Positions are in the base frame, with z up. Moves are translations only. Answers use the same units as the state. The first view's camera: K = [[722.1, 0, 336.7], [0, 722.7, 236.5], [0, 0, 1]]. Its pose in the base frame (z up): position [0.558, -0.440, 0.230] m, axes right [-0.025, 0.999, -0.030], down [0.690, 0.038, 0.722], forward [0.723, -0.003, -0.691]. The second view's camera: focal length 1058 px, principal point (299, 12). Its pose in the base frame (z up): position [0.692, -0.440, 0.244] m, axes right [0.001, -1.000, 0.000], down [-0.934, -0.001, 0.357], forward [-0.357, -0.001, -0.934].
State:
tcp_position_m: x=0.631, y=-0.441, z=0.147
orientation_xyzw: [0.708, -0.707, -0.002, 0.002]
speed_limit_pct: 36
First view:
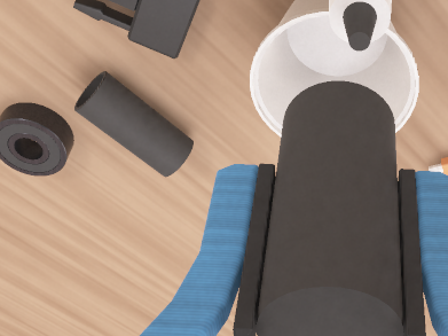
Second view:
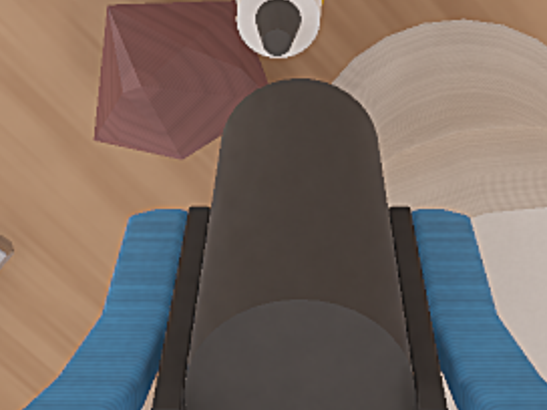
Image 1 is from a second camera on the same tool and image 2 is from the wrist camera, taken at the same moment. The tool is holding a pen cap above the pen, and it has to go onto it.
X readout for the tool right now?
0.631
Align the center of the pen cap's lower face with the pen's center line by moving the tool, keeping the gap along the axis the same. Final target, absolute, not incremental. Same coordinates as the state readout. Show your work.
Now at x=0.631, y=-0.441, z=0.147
Move by x=0.001, y=0.003, z=0.000
x: 0.631 + 0.001 = 0.632
y: -0.441 + 0.003 = -0.438
z: 0.147 + 0.000 = 0.147
So: x=0.632, y=-0.438, z=0.147
